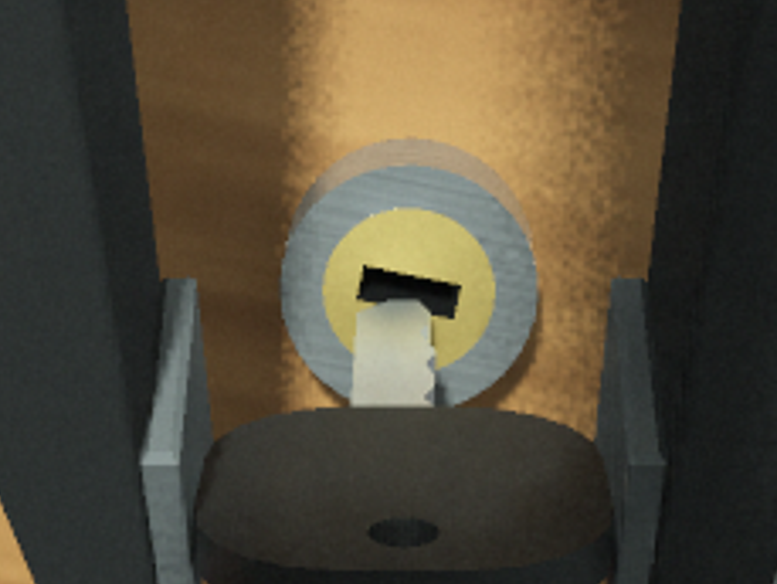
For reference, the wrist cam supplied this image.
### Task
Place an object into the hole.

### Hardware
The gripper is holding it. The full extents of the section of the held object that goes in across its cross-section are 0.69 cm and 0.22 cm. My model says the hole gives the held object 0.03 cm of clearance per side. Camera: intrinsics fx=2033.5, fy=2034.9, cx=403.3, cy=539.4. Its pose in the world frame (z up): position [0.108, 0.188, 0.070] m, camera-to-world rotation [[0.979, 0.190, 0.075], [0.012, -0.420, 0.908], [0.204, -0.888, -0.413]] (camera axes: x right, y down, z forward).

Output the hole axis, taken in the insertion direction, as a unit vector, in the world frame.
[0.00, 1.00, 0.00]
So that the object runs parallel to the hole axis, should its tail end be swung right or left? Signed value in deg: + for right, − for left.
-1
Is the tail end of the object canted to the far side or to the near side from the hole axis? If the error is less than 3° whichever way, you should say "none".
none
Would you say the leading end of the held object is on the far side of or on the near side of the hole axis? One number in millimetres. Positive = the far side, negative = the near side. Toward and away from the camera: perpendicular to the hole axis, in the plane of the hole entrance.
2
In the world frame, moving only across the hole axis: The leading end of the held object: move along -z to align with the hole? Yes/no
No
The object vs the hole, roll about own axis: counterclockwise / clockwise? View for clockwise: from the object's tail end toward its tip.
Counterclockwise
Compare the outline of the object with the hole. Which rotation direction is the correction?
Clockwise
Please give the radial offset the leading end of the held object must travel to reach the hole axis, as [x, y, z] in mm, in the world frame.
[0.0, 0.0, 1.7]
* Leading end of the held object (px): (403, 313)
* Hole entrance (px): (408, 292)
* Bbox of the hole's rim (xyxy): [356, 264, 461, 319]
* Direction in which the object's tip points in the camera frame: [0.00, -0.42, 0.91]
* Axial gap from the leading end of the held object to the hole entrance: 0 mm
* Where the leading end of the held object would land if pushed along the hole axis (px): (403, 312)
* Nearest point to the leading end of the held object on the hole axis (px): (408, 293)
